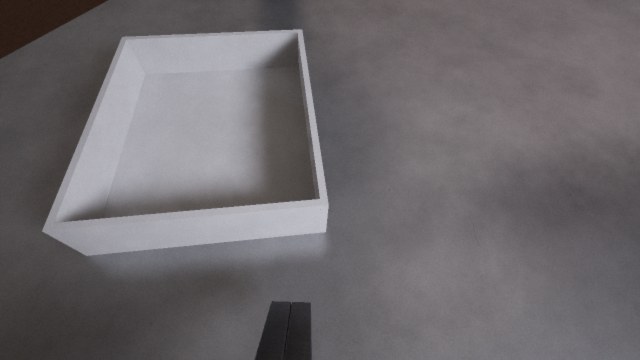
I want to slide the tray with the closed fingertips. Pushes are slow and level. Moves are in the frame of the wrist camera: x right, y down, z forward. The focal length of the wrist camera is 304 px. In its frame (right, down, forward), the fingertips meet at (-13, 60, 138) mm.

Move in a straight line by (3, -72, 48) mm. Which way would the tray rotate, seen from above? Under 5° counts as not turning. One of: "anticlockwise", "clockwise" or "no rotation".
anticlockwise

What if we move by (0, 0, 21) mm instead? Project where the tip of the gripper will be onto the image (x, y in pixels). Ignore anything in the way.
(294, 293)
